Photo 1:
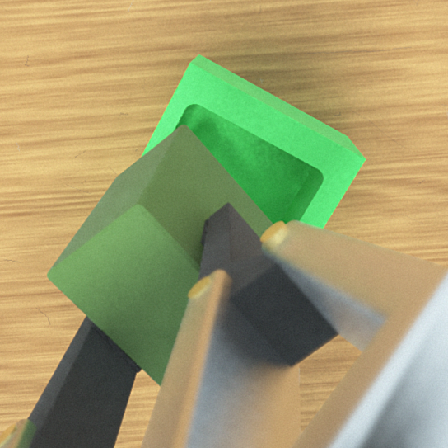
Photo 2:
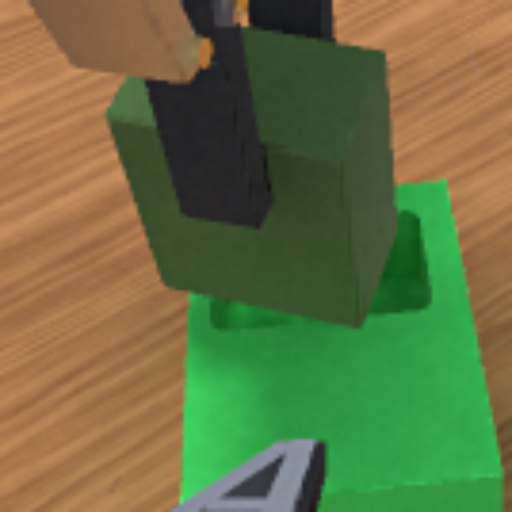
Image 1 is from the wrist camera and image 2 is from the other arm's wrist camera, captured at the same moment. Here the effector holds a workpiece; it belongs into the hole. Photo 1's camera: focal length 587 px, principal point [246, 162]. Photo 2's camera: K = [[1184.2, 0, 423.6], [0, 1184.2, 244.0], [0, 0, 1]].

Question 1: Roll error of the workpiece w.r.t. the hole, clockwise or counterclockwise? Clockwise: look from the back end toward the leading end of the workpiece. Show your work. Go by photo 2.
Across its leading end, its midline runs from [189, 237] to [377, 277]
Matched to the hole, that would run from [182, 267] to [381, 246]
So it's rolled about 22° clockwise
Answer: Clockwise

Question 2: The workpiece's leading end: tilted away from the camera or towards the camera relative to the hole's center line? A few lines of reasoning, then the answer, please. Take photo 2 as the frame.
Leading end at [282, 257]
10 mm back along its center line: [276, 229]
If it were straight, that would be at [276, 225]
The difference has a component of 4.5 px towards the camera
At about 3.08 px/mm, that's 4.5 / 3.08 = 1.5 mm
Its back end leans asin(1.5 / 10) = 9° that way, so its leading end points away from the camera
Answer: Away

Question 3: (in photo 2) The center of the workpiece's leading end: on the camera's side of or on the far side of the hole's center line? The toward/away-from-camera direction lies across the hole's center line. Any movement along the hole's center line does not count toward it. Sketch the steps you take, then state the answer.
Photo 2: leading end at [282, 257], hole at [319, 268]
Photo 1: leading end at [199, 206], hole at [234, 181]
Let g be the gap along the axis, d the offset away from photo 2's camera, and s the offset to the right in photo 2
s ≈ -8.2 mm
In photo 2 it looks 3.6 mm out along the axis: 0.71 g + 0.71 d + 0.01 s = 3.6
In photo 1 it looks 8.3 mm out along the axis: 0.28 g - 0.89 d + 0.35 s = 8.3
Solving: g = 13.5 mm, d = -8.3 mm
Answer: Camera's side

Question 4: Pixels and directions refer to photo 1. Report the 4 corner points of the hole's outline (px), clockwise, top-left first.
[189, 99], [327, 174], [276, 258], [142, 189]

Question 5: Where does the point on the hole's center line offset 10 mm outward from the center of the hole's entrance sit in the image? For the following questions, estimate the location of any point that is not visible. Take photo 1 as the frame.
[234, 190]

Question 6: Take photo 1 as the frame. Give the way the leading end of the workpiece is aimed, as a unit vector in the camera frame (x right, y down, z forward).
[0.08, -0.37, 0.93]

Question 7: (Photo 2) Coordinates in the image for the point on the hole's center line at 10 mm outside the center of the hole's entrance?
[315, 238]

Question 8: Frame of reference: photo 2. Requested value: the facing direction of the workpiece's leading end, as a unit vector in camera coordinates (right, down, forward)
[0.02, 0.61, 0.80]

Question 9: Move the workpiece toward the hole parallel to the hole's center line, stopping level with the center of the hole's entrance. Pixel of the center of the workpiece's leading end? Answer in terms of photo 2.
[288, 297]

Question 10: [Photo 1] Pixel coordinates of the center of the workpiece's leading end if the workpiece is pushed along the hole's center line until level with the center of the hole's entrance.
[202, 193]
